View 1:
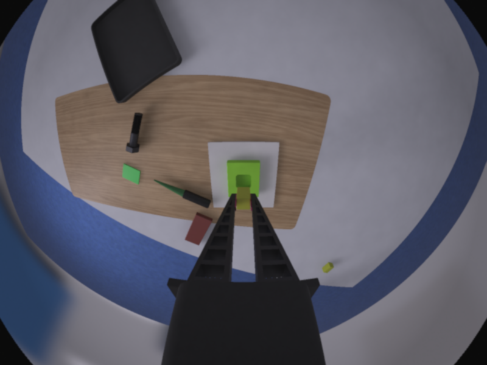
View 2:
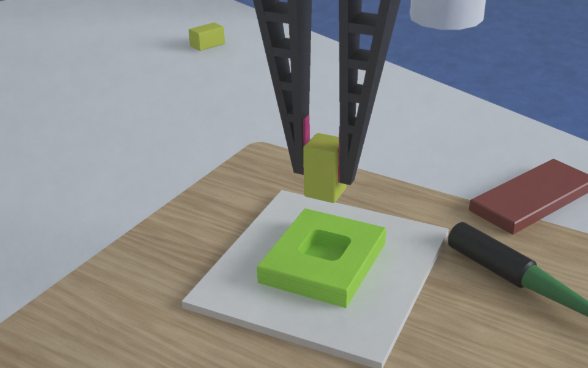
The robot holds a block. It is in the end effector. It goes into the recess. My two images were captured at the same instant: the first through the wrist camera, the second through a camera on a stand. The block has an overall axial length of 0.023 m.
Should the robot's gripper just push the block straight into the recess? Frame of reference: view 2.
Yes. It's lined up and straight, so guide it straight in.
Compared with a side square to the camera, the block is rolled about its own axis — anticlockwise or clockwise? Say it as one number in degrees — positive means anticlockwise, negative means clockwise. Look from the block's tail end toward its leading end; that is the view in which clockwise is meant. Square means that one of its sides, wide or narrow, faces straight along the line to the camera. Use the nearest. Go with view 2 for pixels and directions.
-22.5
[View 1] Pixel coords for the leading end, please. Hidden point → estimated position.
[243, 192]
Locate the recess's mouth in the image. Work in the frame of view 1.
[243, 181]
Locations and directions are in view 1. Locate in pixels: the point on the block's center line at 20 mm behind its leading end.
[243, 202]
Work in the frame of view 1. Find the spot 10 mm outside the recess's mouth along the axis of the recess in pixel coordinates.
[243, 185]
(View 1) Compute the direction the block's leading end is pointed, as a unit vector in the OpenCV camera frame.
[0.00, -0.46, 0.89]
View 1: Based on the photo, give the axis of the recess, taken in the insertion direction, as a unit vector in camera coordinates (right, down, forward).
[0.00, -0.46, 0.89]
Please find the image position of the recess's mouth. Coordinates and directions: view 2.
[324, 244]
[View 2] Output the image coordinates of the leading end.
[325, 192]
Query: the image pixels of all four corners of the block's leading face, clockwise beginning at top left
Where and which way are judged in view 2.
[317, 181], [345, 188], [333, 203], [304, 196]
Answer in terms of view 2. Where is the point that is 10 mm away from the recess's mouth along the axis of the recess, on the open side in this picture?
[325, 225]
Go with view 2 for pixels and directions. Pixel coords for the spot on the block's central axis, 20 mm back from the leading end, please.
[325, 149]
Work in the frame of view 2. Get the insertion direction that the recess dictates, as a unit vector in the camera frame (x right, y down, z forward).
[0.02, 0.86, 0.52]
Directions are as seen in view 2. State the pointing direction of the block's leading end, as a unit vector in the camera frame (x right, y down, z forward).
[0.02, 0.86, 0.52]
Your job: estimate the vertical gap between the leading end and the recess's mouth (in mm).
26.5 mm
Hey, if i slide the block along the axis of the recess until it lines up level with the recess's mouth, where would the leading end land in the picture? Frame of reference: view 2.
[324, 244]
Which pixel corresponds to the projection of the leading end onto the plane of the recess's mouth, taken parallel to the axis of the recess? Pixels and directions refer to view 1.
[243, 181]
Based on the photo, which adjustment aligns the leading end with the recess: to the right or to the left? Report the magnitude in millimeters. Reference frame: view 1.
0.0 mm
